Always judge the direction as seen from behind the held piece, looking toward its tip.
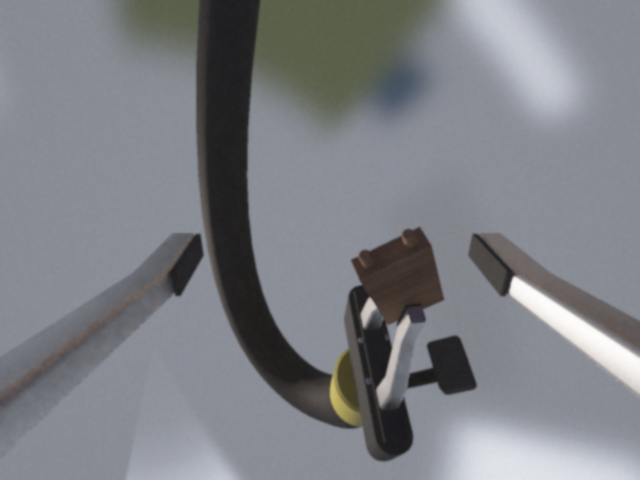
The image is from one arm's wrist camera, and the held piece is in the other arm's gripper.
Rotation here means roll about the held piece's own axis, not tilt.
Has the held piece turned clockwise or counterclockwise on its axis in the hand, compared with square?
Clockwise
